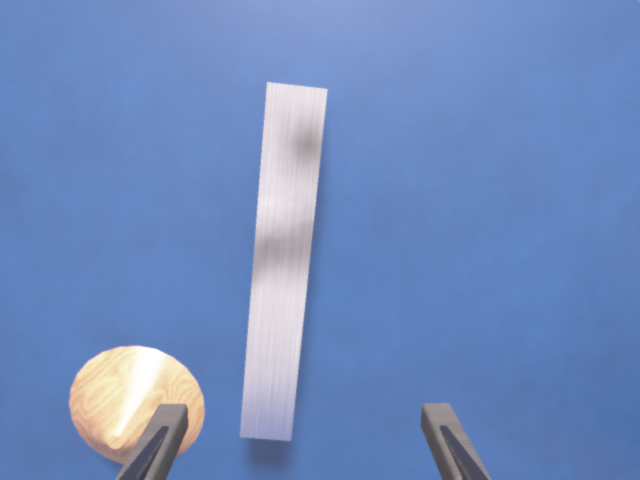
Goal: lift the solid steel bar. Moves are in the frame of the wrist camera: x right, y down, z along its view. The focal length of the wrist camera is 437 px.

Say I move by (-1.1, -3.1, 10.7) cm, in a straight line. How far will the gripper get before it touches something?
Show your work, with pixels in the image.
Path of the gripper's tip: (305, 415) to (292, 288)
Height above the table: 10.6 cm to -0.6 cm
After 10.8 cm, a finger hits the table at (362, 299).
Answer: About 10.8 cm
